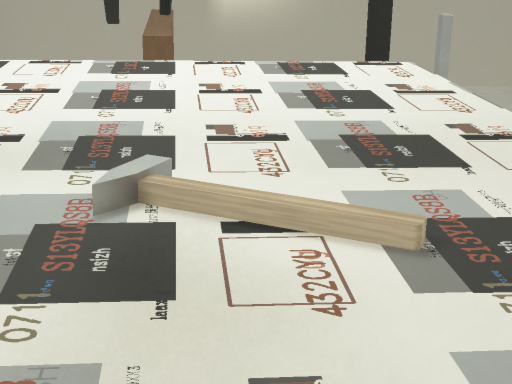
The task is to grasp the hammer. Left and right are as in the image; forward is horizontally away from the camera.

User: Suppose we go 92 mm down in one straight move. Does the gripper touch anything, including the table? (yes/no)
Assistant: no
